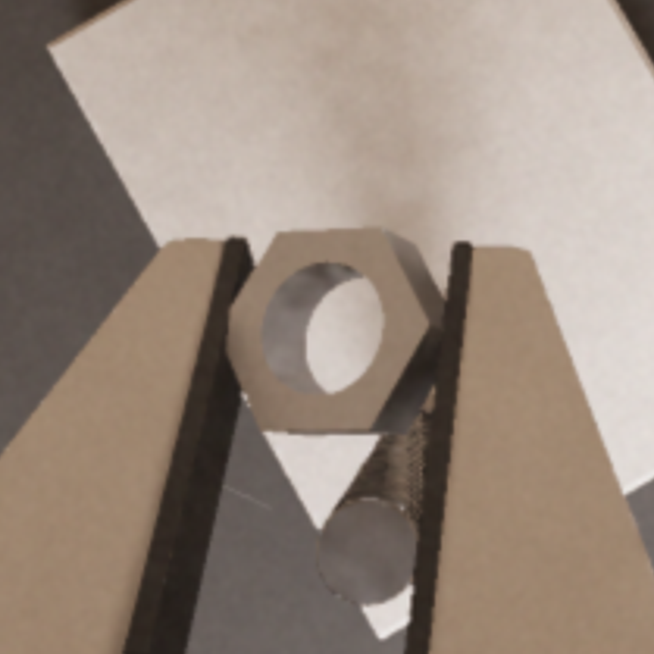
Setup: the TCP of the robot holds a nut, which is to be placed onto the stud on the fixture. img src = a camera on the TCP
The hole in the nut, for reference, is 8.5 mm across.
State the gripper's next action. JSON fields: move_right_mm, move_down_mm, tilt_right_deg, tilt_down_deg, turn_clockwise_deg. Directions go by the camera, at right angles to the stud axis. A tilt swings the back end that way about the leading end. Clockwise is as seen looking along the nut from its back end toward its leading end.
{"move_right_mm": -0.4, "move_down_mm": 16.3, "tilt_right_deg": 13, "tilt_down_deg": 16, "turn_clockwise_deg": 0}

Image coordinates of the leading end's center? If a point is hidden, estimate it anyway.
(362, 338)

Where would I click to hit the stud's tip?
(367, 553)

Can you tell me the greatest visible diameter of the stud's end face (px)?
108

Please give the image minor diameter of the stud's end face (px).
105

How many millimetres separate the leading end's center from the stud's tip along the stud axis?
5.2 mm

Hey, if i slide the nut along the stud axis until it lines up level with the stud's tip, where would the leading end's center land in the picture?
(375, 325)

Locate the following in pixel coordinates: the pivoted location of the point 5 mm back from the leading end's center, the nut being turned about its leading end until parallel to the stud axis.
(348, 352)
